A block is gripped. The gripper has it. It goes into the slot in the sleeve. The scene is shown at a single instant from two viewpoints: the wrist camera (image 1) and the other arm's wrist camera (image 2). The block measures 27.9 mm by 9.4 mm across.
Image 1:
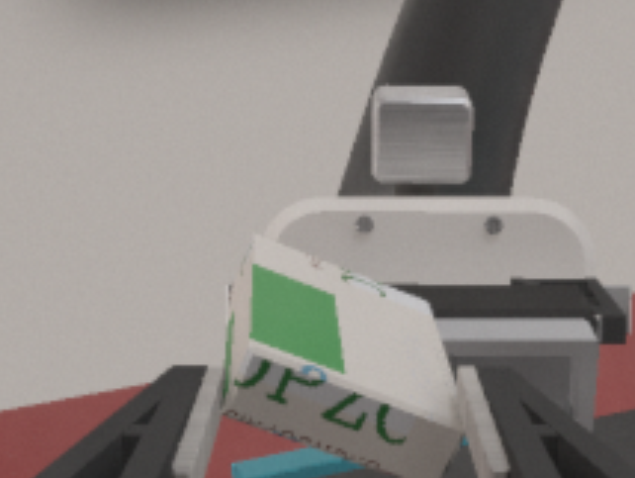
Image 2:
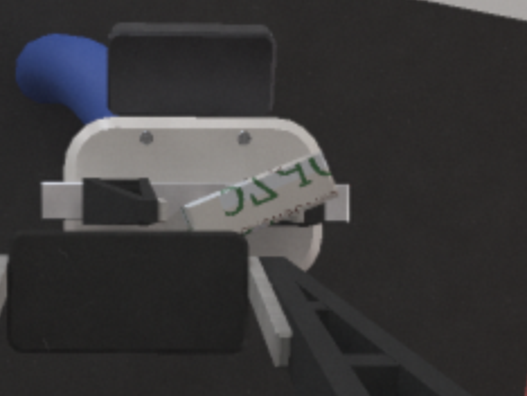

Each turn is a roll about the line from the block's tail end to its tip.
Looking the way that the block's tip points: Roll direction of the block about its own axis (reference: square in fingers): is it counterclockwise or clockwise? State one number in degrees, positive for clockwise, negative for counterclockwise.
23

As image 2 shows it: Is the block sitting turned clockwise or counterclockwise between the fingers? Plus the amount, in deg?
counterclockwise, 23 deg

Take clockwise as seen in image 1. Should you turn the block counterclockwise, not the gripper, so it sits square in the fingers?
yes
